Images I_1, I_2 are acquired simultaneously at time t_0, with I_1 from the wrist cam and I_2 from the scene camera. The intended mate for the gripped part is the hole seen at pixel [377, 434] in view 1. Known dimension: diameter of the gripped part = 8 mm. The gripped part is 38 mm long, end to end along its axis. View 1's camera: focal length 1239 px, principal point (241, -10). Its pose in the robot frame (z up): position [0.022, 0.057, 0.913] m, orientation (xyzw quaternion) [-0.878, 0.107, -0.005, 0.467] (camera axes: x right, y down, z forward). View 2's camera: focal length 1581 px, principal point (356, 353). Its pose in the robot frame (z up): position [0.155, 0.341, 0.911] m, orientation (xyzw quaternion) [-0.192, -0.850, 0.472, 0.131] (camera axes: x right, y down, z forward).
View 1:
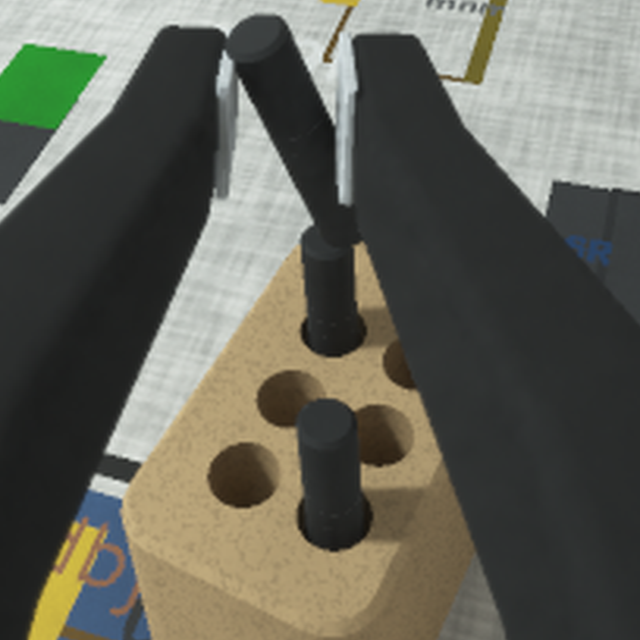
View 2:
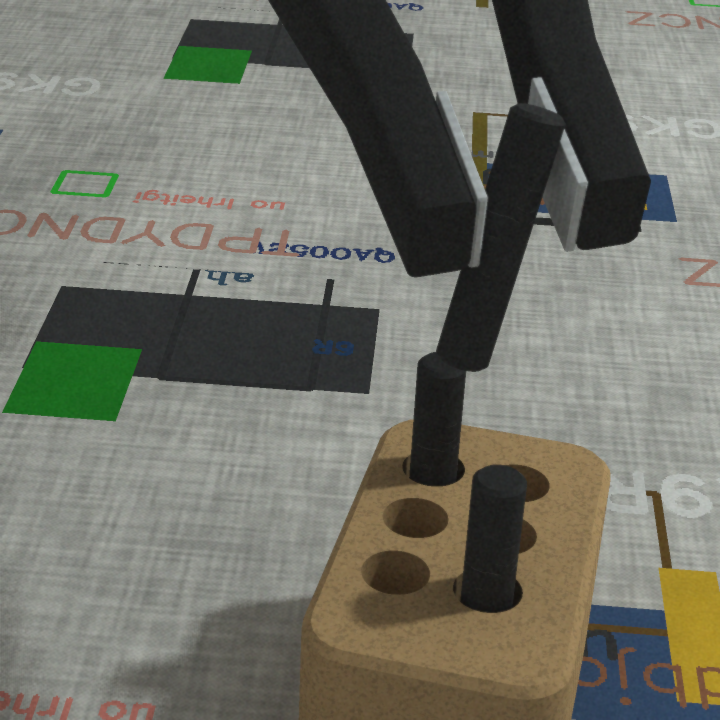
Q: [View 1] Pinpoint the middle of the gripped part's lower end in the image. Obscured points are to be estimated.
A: (349, 227)
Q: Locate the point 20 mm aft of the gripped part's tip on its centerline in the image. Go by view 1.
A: (303, 133)
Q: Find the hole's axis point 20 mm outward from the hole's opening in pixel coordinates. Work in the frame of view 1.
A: (373, 344)
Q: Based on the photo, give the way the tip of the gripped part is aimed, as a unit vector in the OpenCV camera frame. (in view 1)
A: [0.34, 0.71, 0.61]
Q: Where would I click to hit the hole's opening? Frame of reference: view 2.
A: (415, 517)
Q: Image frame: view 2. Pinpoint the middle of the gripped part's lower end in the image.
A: (460, 361)
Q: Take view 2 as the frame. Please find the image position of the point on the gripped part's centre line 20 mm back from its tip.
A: (500, 235)
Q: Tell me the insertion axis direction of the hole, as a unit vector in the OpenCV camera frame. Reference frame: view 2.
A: [-0.04, 0.85, 0.52]
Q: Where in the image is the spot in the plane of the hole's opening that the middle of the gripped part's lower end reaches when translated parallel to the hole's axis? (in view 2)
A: (444, 547)
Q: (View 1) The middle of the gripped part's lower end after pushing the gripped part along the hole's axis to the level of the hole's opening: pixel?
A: (358, 388)
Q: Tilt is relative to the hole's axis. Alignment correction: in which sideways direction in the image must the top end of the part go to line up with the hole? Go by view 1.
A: Right
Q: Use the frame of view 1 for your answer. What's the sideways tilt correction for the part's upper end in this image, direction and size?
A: Right, 15°
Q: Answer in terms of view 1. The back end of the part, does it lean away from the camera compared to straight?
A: No
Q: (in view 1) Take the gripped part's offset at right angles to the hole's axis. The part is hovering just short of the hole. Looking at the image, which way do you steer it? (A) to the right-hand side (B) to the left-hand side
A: A
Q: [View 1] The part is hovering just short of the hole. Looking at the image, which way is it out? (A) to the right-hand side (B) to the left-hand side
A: B
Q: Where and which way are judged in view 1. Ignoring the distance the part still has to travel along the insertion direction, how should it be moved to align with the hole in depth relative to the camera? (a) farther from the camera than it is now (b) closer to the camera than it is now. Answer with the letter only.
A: b
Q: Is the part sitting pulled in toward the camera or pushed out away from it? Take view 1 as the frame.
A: Pushed out away from the camera, 8.3 mm.
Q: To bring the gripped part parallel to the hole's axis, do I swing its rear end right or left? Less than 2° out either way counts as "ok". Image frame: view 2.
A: left
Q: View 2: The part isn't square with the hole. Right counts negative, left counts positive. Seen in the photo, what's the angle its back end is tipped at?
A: -12°
